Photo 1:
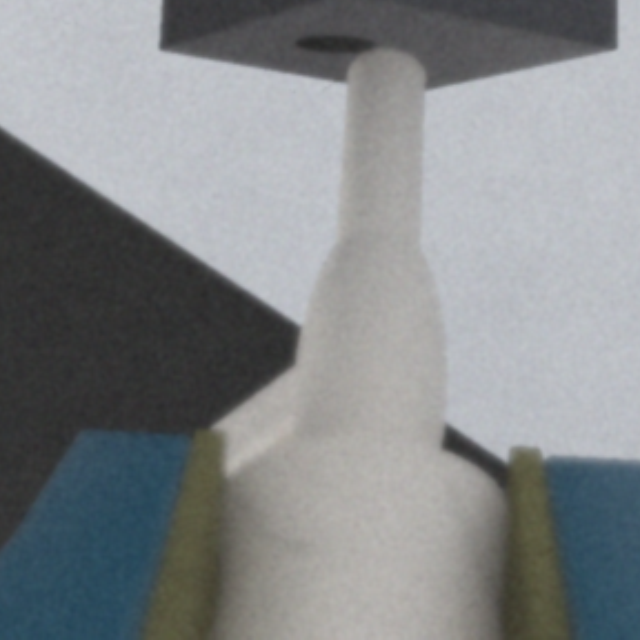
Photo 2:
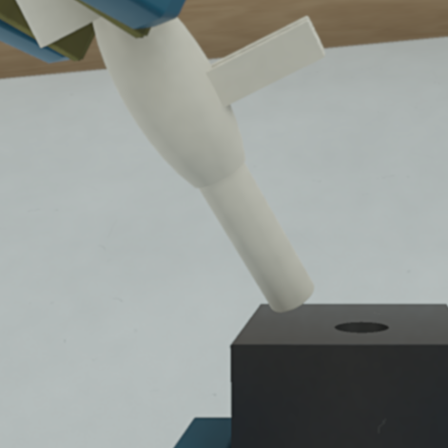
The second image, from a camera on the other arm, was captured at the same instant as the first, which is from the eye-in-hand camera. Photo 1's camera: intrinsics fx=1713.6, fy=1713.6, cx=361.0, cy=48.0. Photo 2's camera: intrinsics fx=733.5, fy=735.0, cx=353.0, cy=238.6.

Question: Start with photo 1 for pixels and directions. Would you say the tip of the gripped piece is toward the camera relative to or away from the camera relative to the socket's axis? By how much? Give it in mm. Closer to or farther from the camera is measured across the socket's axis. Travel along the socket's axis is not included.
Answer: Toward, 5.3 mm

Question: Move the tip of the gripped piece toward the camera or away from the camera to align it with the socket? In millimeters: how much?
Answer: Away, 5.3 mm

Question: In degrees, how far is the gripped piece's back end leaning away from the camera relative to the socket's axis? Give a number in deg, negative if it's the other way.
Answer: -33

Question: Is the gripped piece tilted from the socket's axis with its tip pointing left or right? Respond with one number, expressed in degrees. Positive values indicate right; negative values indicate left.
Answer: 1

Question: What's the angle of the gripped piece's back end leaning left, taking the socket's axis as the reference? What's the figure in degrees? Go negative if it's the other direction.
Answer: 1

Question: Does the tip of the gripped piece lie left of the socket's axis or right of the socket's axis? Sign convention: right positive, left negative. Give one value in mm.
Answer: 3.0

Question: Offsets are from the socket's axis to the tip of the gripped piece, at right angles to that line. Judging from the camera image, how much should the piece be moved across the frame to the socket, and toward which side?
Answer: 3.0 mm toward the left
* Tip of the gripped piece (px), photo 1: (386, 74)
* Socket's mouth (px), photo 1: (335, 44)
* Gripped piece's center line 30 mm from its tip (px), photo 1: (361, 572)
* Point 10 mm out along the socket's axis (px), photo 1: (329, 214)
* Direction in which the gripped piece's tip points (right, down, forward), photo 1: [0.05, -0.70, 0.71]
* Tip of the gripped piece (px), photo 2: (293, 297)
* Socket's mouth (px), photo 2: (361, 327)
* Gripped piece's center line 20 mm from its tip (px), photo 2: (173, 94)
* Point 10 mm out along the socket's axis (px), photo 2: (361, 214)
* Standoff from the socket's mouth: 2.8 mm
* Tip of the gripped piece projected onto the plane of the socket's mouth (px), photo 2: (293, 328)
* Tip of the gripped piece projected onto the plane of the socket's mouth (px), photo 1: (388, 25)
